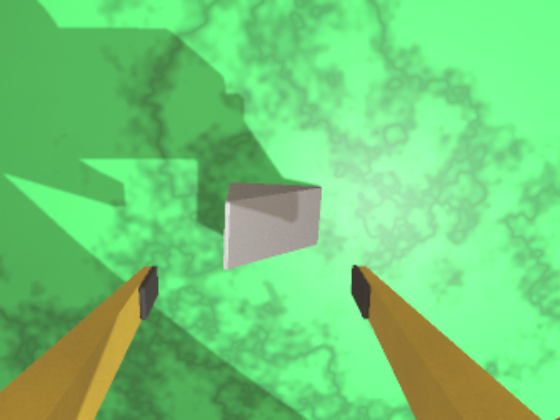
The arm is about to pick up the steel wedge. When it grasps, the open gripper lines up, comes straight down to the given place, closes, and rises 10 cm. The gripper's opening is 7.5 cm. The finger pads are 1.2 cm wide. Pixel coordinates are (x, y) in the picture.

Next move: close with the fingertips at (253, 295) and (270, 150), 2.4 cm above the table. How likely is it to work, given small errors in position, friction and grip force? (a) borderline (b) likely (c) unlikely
b
